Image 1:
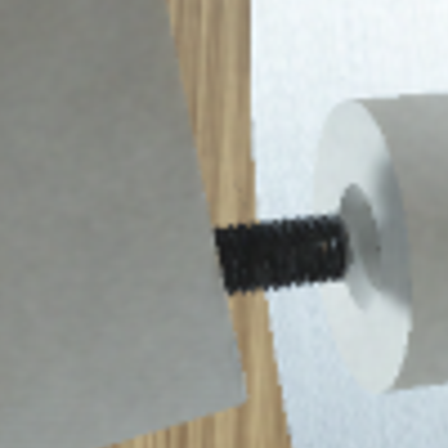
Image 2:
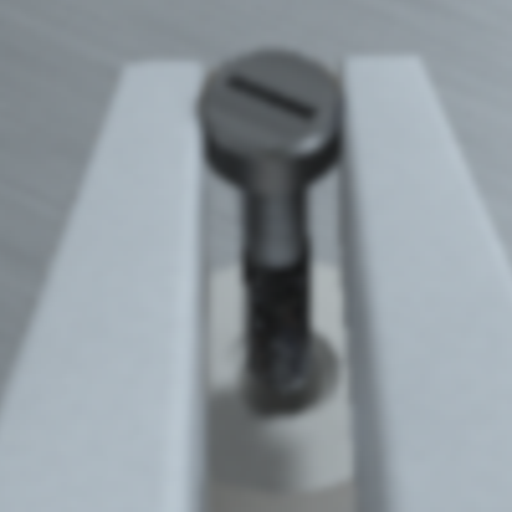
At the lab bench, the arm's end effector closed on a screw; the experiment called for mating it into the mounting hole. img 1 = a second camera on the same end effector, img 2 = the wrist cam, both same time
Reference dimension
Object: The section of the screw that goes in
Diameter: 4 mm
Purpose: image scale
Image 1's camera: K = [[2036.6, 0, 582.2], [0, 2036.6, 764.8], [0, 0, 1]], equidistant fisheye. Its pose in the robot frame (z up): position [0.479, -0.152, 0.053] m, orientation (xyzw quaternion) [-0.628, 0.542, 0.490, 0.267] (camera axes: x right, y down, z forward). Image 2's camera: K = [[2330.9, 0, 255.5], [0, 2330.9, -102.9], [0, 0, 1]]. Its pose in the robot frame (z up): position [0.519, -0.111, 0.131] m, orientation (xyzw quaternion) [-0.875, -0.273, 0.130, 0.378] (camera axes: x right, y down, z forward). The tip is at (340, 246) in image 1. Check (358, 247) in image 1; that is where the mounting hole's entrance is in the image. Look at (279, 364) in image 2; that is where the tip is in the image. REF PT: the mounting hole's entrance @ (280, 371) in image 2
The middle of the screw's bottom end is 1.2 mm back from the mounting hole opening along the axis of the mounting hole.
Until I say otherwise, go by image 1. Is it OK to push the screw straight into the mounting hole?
Yes. It's lined up and straight, so push it straight in.
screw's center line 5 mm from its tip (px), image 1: (252, 257)
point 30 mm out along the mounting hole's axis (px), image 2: (271, 11)
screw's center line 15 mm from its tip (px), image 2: (274, 197)
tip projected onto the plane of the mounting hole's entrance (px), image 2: (279, 376)
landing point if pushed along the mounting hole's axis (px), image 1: (360, 244)

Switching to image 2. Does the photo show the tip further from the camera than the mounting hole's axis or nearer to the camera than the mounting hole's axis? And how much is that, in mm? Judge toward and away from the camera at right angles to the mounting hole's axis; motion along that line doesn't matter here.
0 mm

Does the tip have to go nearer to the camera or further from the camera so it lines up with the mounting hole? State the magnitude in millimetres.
0 mm

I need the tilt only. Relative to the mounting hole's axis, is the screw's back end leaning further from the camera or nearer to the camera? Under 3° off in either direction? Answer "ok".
ok
